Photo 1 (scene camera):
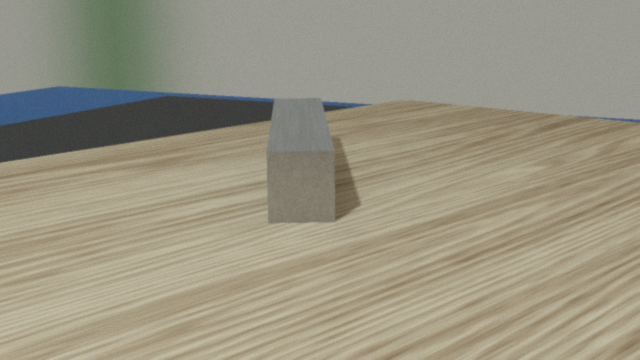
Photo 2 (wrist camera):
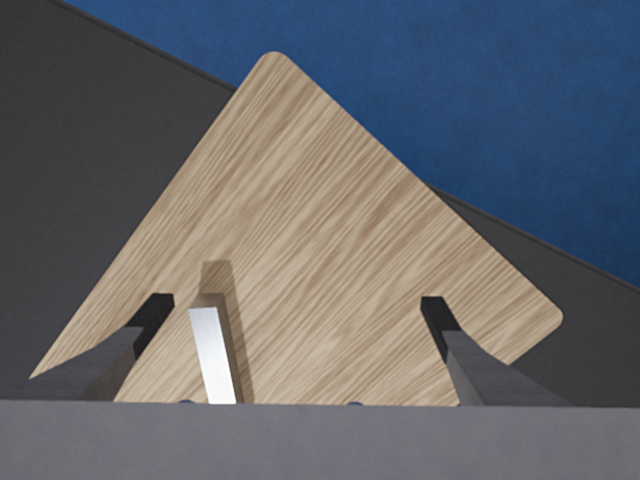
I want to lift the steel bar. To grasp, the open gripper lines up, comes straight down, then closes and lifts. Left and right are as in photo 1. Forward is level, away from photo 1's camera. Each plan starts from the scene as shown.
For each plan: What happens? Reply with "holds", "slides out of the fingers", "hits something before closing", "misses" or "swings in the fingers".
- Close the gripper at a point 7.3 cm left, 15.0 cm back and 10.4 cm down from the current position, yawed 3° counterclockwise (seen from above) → holds
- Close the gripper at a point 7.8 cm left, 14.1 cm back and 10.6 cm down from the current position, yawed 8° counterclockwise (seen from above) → holds
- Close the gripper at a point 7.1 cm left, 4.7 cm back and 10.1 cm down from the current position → misses
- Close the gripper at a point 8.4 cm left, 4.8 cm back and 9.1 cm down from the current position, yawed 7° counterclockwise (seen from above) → misses
